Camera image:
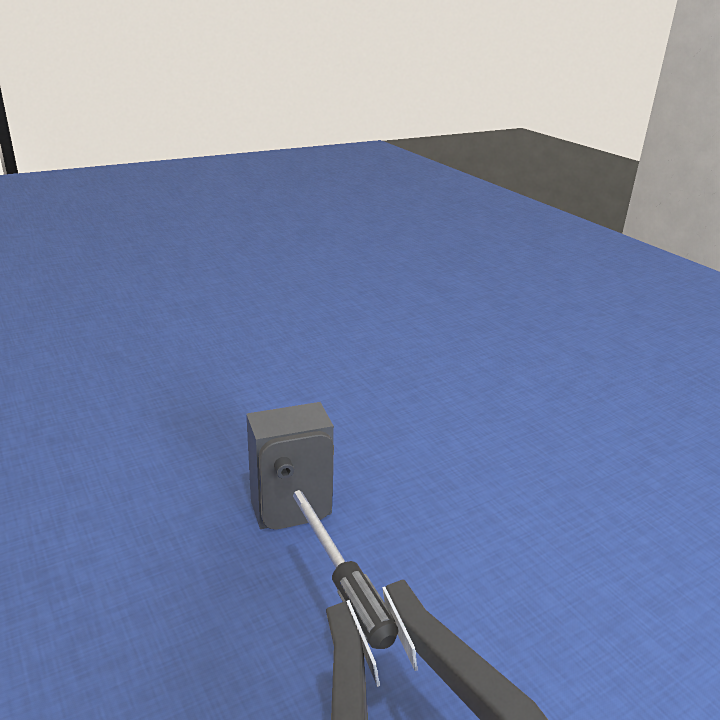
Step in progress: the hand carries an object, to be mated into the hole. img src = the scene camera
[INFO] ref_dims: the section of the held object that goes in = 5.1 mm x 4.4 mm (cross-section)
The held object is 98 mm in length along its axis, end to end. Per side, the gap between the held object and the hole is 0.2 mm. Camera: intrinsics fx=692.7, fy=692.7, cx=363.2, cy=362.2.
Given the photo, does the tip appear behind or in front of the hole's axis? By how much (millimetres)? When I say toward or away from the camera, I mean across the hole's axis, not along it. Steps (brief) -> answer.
Tip at (297, 493), hole at (285, 471)
Gap along the axis ≈ 23.3 mm
Pushed straight in, it lands at (285, 466)
Its miss has a component of 5.3 px toward the viewer
Scale that way ≈ 1.43 px/mm
Offset = 5.3 / 1.43 = 3.7 mm
Answer: In front, 3.7 mm

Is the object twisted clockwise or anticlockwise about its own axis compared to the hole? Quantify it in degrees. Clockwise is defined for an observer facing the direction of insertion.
Unclear from this view: somewhere between 18 deg clockwise and 14 deg anticlockwise. I'd look again from closer, or from another side.
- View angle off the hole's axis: 41 deg
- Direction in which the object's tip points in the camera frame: [-0.44, -0.45, 0.78]
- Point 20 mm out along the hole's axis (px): (295, 495)
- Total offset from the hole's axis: 3.9 mm
